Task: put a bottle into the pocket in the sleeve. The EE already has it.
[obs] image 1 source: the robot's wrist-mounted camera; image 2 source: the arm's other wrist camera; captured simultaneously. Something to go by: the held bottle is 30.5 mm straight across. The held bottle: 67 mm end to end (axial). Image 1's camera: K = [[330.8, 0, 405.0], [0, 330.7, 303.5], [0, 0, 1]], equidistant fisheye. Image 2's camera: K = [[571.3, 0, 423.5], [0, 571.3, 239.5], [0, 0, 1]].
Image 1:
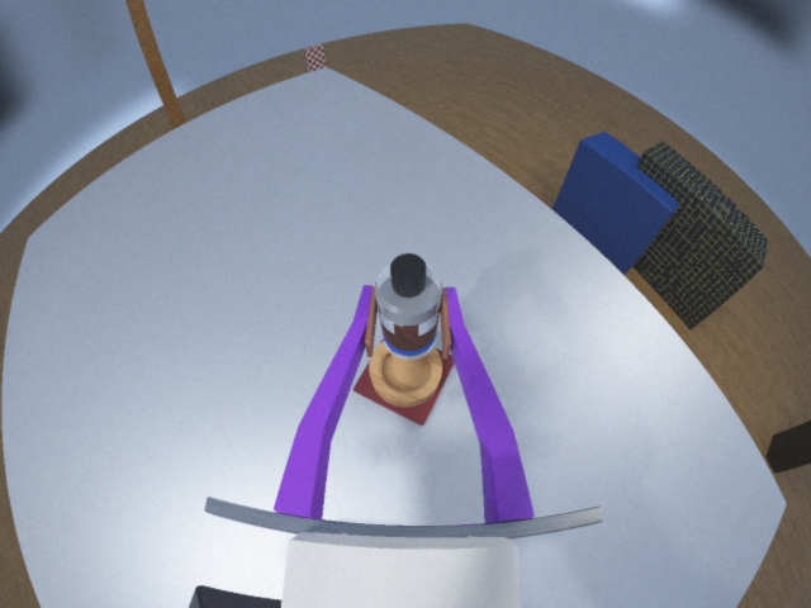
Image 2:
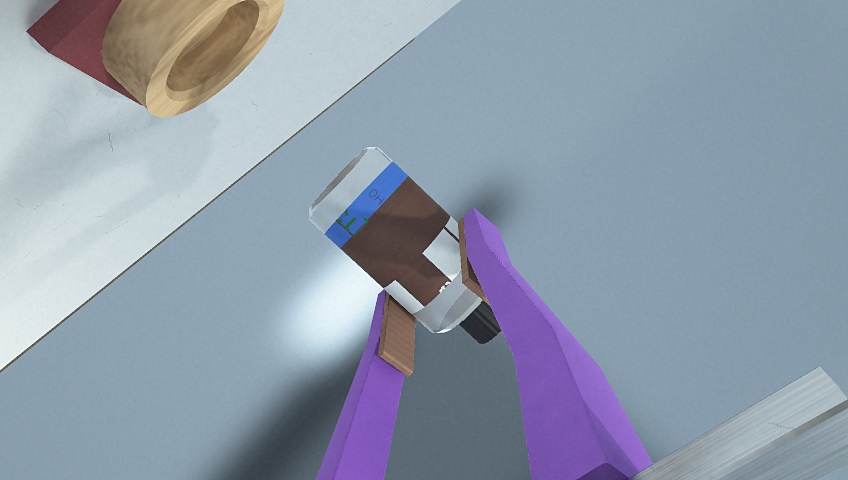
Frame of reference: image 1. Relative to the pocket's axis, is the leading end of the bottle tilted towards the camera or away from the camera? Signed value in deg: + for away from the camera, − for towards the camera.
-0.8

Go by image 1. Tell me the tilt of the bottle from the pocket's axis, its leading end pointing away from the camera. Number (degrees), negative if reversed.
-0.8

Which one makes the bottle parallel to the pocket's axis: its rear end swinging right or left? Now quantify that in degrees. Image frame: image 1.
1.3 deg right

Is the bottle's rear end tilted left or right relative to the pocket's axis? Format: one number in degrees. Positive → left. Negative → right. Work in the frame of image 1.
+1.3
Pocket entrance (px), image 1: [405, 366]
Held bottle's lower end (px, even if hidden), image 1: [409, 337]
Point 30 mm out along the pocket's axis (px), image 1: [405, 351]
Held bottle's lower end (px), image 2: [338, 179]
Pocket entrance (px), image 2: [219, 51]
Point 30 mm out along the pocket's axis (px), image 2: [293, 125]
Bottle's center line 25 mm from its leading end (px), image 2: [398, 235]
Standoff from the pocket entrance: 51 mm
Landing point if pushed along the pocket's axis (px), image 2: [215, 57]
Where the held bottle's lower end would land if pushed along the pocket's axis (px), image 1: [408, 366]

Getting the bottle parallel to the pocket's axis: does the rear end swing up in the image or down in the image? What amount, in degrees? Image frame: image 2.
1.5 deg down
